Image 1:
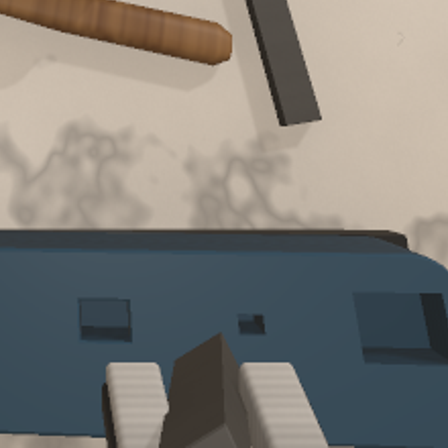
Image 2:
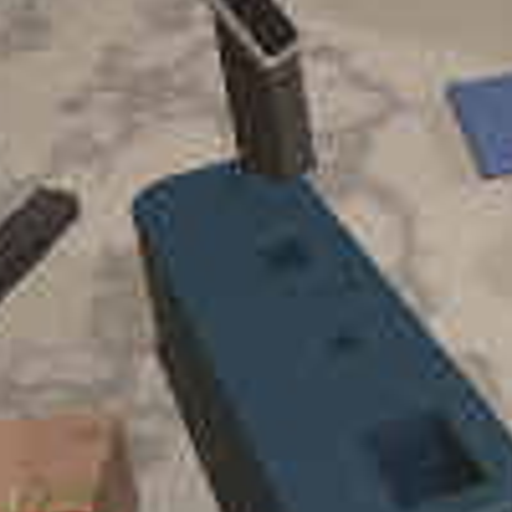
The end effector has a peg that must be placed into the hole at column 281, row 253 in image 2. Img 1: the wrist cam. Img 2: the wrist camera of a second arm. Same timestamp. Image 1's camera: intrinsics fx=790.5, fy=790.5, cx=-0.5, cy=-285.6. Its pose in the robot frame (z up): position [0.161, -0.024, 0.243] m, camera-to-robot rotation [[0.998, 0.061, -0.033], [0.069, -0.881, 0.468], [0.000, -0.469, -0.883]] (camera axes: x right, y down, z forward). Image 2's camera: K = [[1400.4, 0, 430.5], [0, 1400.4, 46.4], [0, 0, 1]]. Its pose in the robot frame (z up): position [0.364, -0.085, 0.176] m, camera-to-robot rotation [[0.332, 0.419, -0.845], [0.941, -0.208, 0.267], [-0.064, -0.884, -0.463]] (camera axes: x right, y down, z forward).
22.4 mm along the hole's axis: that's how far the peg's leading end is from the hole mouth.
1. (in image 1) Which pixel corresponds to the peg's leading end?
[207, 365]
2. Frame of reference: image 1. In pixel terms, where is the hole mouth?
[104, 320]
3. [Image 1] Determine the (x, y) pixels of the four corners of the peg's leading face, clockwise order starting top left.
[174, 359], [221, 331], [241, 371], [194, 400]
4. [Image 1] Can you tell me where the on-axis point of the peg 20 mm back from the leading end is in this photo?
[207, 396]
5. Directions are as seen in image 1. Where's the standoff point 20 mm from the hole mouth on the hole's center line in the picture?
[104, 344]
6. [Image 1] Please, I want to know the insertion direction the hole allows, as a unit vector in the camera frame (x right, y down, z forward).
[0.11, 0.47, 0.88]
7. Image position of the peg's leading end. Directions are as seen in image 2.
[279, 171]
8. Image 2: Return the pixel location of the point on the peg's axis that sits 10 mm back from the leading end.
[267, 103]
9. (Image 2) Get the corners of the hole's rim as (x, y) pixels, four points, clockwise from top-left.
[252, 245], [291, 234], [310, 261], [270, 273]
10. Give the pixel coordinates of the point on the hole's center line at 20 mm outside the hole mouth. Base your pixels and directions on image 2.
[261, 138]
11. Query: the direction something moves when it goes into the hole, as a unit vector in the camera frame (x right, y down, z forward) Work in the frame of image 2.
[0.11, 0.92, 0.37]
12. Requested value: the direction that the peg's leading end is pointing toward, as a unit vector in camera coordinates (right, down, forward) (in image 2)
[0.14, 0.96, 0.26]
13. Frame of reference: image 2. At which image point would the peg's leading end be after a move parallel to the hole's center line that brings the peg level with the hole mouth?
[302, 308]
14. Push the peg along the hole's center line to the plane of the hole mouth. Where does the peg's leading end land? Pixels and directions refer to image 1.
[194, 336]
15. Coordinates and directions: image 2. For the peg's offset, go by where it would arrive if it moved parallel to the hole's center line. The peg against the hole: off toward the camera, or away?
toward the camera
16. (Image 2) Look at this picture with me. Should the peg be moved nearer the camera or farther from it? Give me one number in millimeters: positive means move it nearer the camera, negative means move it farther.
-17 mm
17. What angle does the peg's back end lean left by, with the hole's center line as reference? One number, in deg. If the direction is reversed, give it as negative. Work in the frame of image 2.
0.6
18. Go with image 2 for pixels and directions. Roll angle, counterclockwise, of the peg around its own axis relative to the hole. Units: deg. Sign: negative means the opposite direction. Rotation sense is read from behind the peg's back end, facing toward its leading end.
27.2
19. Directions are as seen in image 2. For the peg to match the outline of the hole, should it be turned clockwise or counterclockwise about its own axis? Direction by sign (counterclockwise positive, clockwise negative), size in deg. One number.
-27.2
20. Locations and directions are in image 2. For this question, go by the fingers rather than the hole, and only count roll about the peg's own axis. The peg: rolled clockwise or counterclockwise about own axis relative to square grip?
counterclockwise
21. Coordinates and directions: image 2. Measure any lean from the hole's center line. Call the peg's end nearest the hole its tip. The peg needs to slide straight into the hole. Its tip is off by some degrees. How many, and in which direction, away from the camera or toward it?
6.9 degrees, toward the camera.
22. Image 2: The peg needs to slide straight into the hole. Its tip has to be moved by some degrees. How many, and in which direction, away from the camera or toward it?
6.9 degrees, away from the camera.
